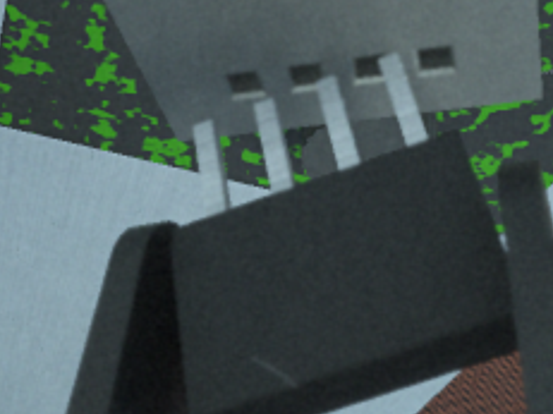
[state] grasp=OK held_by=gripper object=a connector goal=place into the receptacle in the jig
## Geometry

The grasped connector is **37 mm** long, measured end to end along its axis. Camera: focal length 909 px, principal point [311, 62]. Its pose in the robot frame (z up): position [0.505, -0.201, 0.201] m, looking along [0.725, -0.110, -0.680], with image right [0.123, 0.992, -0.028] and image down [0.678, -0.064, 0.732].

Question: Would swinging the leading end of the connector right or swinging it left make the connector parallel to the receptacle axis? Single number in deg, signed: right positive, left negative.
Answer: 12.9
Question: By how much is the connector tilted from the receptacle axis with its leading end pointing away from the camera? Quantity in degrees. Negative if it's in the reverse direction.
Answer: -0.3
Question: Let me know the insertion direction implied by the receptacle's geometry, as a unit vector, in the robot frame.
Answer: [0.00, 0.00, -1.00]
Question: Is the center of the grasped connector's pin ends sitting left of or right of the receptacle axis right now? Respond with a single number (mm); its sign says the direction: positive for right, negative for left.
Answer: -5
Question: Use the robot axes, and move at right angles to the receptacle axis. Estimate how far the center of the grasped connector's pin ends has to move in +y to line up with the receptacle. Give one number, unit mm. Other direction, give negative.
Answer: 5
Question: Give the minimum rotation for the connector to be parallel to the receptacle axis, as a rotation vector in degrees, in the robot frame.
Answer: [13, -2, 0]
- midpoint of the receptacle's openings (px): [337, 73]
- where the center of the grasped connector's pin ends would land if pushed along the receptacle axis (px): [297, 76]
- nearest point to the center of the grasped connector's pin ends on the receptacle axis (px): [337, 92]
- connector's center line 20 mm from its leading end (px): [331, 234]
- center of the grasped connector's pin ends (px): [296, 95]
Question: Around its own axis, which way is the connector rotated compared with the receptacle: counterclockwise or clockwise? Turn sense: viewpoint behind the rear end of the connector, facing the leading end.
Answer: counterclockwise
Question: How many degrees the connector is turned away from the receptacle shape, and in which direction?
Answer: 5.1° counterclockwise
